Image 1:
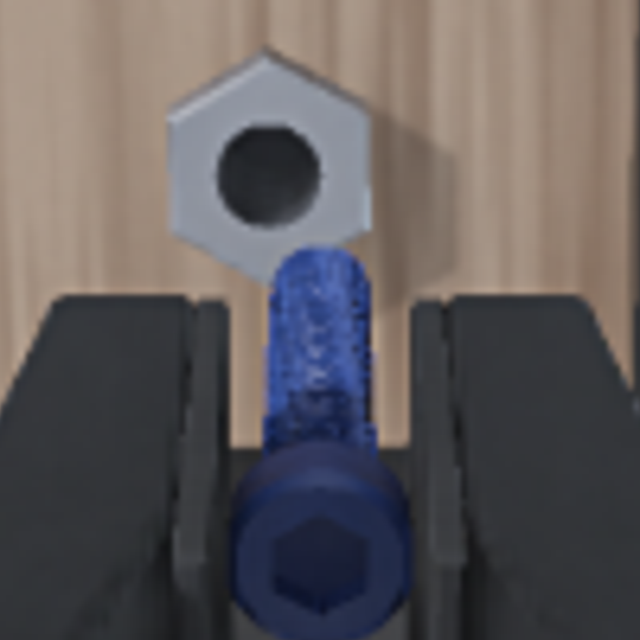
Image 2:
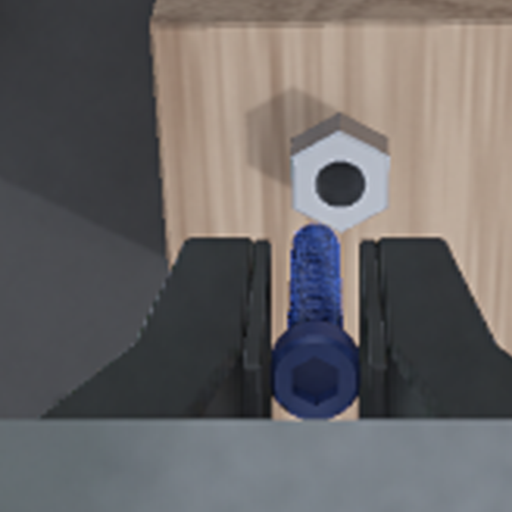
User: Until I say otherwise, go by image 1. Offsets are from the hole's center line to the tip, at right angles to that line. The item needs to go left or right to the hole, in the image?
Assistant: Left
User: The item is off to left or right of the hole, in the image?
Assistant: Right
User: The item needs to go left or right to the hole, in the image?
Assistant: Left
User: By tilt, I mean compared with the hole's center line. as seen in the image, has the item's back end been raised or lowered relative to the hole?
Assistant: it's been lowered.
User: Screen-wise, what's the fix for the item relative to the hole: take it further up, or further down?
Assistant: Take it further up on the screen.
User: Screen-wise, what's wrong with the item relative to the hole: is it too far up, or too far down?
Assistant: It's too far down on the screen.
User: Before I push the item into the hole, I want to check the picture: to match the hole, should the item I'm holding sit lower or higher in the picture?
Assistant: higher
